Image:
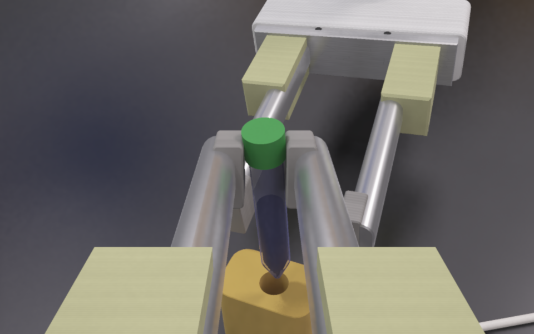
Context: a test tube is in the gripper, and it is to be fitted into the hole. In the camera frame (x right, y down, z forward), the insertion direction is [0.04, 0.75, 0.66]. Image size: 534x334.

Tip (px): [277, 275]
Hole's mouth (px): [274, 282]
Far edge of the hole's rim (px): [273, 270]
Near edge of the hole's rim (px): [274, 295]
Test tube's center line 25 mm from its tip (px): [272, 228]
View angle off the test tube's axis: 37.4°
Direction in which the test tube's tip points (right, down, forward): [0.08, 0.75, 0.66]
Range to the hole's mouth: 20.7 cm
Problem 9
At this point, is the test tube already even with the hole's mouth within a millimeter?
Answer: No
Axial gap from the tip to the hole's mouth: 6.9 mm
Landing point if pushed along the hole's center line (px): [277, 287]
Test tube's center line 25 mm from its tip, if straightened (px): [275, 228]
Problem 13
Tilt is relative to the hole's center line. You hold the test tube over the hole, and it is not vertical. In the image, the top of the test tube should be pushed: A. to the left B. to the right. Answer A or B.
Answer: B
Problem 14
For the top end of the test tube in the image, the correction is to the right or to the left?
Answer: right
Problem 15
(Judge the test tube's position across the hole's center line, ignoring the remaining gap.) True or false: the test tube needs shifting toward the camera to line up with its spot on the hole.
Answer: False
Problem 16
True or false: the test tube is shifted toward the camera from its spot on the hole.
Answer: True
